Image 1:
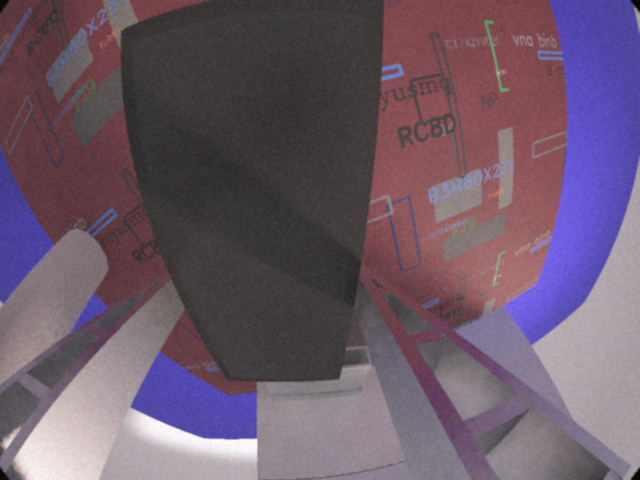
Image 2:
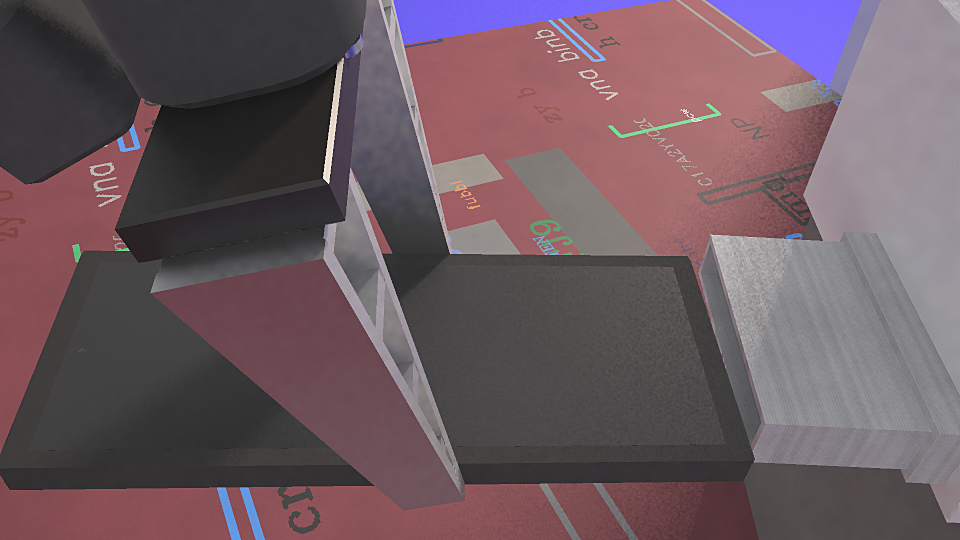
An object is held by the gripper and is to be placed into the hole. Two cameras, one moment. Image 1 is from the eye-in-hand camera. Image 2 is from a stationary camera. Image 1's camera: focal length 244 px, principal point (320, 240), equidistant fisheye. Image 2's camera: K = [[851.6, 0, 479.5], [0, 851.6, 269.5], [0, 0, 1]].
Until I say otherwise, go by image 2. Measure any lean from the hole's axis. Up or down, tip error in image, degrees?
Up 2.8°
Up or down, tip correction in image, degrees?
Down 2.8°
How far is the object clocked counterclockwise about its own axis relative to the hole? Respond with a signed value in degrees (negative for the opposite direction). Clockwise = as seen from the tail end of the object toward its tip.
-2.2
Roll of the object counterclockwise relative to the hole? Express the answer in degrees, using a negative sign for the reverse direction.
-2.2
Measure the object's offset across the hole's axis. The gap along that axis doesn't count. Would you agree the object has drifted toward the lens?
Yes
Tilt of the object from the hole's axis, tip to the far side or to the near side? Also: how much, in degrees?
2.4° to the far side
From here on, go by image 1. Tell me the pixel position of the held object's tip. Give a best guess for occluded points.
(282, 376)
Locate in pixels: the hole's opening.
(317, 359)
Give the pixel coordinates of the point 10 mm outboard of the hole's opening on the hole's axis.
(319, 350)
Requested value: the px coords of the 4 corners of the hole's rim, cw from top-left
(266, 353), (365, 348), (369, 362), (265, 369)
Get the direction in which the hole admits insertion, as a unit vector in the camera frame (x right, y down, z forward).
[-0.09, 0.83, 0.54]
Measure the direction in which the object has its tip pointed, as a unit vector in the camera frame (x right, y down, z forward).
[-0.02, 0.83, 0.55]
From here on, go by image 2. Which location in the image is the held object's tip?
(716, 358)
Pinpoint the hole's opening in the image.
(727, 338)
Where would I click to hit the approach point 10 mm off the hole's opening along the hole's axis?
(686, 336)
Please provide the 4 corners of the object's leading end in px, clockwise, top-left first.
(690, 260), (755, 459), (746, 475), (685, 277)
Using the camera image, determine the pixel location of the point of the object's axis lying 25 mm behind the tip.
(599, 358)
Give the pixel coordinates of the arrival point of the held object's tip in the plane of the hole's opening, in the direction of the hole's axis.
(763, 360)
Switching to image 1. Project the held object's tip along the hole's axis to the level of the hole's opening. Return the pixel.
(283, 384)
